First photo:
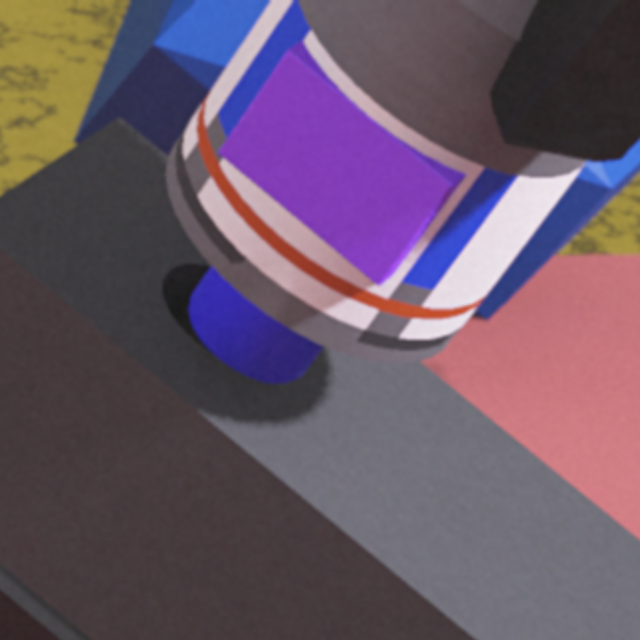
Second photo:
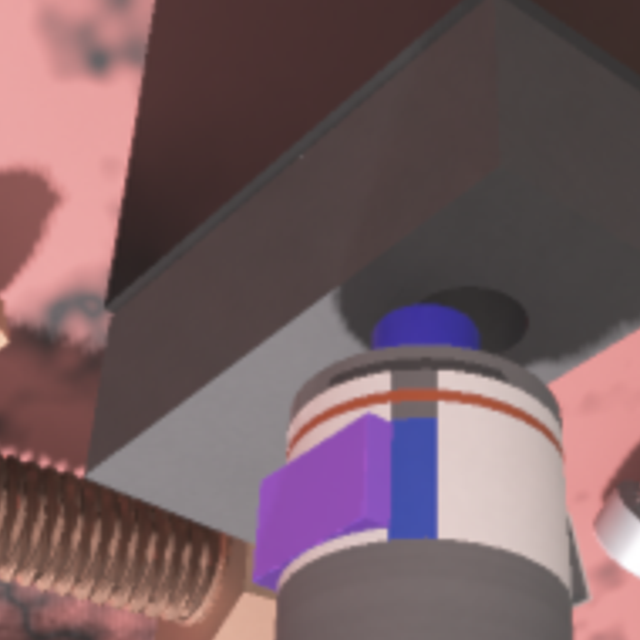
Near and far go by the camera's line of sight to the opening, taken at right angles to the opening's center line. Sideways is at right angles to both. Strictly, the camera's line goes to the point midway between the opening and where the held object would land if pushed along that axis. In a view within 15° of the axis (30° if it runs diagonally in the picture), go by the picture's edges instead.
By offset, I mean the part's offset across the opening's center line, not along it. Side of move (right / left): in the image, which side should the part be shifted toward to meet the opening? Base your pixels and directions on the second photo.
Right

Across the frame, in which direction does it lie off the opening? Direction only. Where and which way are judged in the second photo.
left

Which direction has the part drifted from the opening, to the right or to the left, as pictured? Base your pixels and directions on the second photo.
It has drifted to the left.
